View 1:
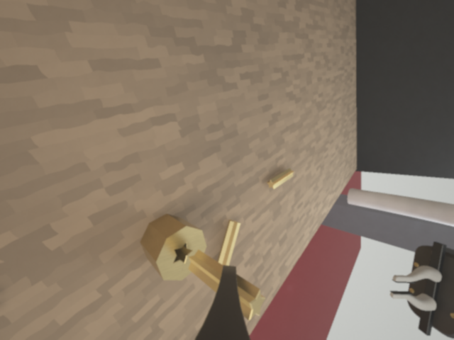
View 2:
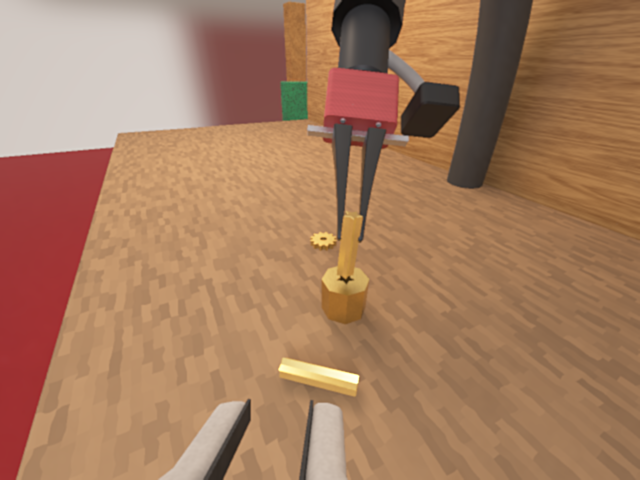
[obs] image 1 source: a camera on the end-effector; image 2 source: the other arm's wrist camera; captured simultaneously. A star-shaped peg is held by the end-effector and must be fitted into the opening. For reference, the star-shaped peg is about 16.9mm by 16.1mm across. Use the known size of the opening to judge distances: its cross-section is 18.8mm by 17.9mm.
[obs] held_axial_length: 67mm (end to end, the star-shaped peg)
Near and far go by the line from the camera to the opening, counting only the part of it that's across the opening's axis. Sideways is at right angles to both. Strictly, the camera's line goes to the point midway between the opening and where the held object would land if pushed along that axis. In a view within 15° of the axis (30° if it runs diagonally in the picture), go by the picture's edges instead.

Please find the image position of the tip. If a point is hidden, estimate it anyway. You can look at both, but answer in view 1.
(195, 259)
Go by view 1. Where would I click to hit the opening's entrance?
(182, 253)
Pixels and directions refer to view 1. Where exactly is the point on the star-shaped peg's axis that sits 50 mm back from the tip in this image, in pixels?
(236, 290)
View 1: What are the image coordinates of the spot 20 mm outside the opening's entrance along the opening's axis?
(194, 264)
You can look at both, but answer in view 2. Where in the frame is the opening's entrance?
(345, 278)
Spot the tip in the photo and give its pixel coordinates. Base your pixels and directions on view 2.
(344, 273)
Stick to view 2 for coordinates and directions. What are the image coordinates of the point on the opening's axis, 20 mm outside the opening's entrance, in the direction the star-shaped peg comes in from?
(346, 262)
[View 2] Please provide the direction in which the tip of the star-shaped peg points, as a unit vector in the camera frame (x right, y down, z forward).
[-0.07, 0.82, 0.56]
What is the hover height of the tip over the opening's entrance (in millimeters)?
10.9 mm
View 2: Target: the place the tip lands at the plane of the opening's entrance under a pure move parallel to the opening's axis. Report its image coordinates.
(343, 282)
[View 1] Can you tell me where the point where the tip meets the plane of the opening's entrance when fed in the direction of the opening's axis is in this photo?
(188, 254)
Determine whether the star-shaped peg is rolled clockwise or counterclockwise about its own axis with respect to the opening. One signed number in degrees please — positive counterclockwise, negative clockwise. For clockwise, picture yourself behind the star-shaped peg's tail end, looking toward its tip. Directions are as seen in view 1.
+3
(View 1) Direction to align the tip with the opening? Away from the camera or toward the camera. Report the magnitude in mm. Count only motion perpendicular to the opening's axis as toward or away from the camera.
Toward, 6.1 mm
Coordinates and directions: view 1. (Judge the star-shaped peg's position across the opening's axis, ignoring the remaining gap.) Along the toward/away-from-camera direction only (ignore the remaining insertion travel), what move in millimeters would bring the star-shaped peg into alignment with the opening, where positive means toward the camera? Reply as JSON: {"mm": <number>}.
{"mm": 6.1}
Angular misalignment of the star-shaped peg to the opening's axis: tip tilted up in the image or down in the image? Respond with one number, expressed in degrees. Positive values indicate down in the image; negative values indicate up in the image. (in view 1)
+2
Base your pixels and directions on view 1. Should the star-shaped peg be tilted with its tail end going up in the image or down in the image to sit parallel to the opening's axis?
Down
